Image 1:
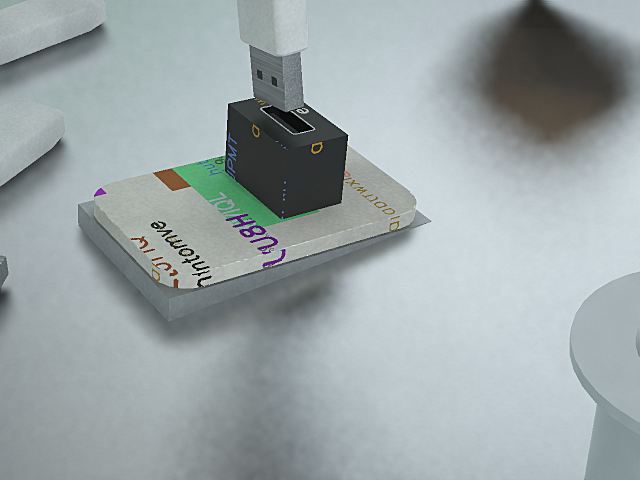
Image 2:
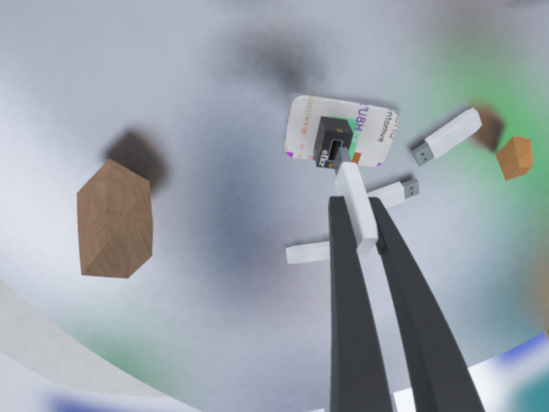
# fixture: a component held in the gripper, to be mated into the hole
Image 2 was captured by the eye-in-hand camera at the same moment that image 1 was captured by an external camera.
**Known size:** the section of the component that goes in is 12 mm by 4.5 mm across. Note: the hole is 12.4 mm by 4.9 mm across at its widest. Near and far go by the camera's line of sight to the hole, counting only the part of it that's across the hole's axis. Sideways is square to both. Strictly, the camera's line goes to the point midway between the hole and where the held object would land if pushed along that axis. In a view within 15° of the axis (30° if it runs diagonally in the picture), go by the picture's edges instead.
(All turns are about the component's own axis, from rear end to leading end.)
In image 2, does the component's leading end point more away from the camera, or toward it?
Away
